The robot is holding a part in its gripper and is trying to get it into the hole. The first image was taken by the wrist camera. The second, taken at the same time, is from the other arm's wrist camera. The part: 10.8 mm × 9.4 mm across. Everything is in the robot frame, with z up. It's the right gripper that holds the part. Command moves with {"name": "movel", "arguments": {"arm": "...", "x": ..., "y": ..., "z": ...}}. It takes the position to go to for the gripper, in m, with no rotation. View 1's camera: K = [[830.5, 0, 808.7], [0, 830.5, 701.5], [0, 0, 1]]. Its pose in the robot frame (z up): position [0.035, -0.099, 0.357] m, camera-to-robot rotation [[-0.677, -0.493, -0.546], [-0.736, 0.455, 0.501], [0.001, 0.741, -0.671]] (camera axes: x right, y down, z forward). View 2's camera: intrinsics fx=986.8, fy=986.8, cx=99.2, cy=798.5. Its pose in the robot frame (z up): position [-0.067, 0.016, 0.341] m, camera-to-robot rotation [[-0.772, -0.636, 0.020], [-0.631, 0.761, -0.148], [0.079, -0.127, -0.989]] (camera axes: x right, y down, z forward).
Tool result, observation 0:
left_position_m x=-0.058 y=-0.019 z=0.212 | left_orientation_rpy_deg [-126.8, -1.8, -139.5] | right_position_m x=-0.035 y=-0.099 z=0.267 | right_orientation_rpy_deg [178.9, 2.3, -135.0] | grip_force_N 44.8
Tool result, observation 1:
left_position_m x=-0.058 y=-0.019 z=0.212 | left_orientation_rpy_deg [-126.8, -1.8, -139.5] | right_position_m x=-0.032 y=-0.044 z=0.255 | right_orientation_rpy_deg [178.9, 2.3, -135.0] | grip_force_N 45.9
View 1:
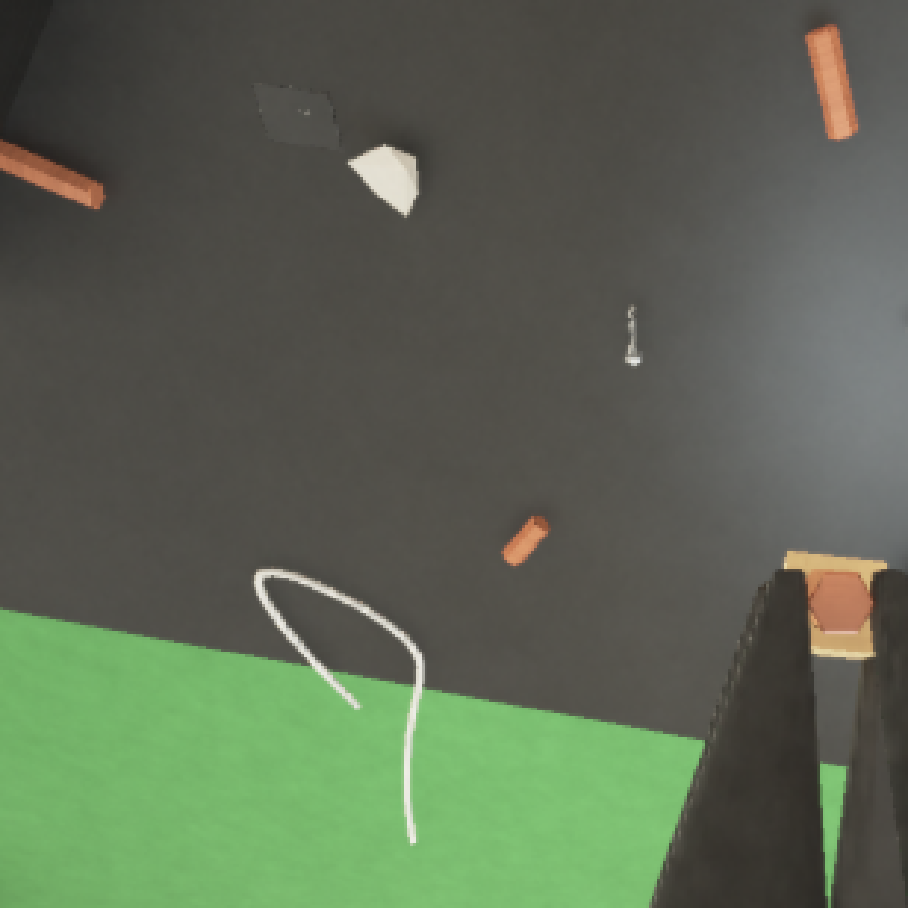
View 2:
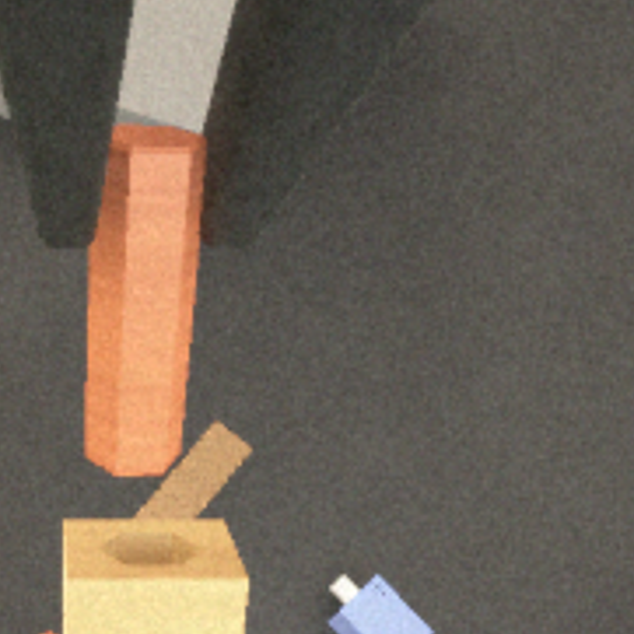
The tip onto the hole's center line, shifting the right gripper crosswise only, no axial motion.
{"name": "movel", "arguments": {"arm": "right", "x": -0.034, "y": -0.046, "z": 0.255}}
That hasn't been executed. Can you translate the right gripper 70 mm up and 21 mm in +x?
{"name": "movel", "arguments": {"arm": "right", "x": -0.011, "y": -0.044, "z": 0.325}}
